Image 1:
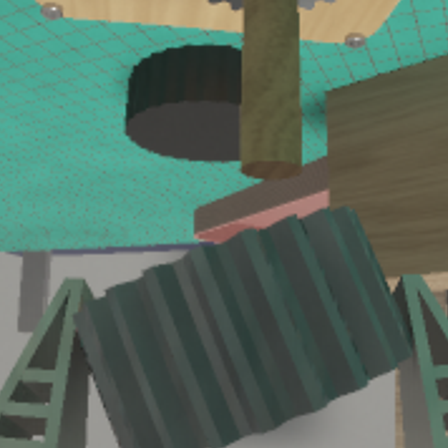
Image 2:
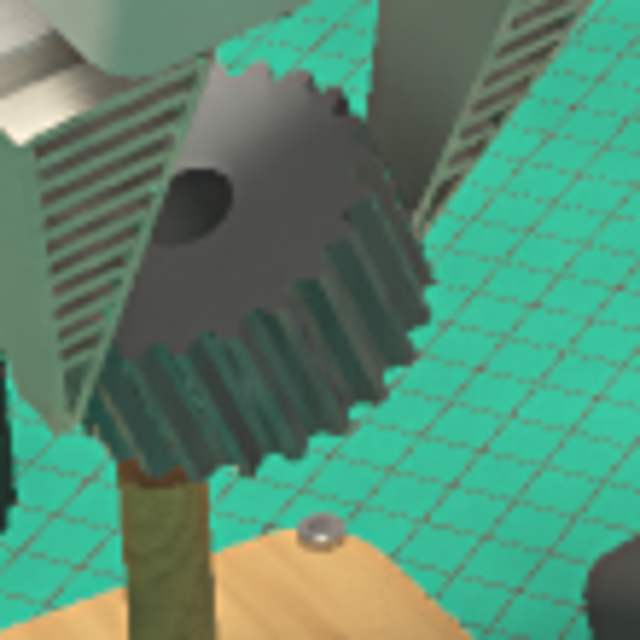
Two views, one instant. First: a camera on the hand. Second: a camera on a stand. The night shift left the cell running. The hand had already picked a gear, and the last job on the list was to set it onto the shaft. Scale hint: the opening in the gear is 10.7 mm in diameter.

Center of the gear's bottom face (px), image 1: (216, 271)
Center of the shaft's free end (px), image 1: (271, 170)
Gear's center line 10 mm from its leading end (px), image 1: (243, 339)
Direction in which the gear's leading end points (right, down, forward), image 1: [-0.37, -0.89, 0.27]
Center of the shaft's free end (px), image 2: (161, 463)
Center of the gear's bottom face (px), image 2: (251, 330)
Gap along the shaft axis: 17 mm
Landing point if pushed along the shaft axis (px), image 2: (258, 462)
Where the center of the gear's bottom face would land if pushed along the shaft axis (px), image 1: (219, 154)

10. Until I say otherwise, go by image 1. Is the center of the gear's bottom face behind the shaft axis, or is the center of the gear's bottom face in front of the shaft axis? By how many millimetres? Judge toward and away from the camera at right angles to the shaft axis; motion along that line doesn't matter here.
In front, 7 mm

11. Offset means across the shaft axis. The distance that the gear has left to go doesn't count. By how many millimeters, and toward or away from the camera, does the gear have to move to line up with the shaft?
7 mm away from the camera.

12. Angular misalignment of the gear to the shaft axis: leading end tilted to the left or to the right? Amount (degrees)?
Left, 23°

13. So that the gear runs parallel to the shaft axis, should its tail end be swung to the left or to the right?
Left
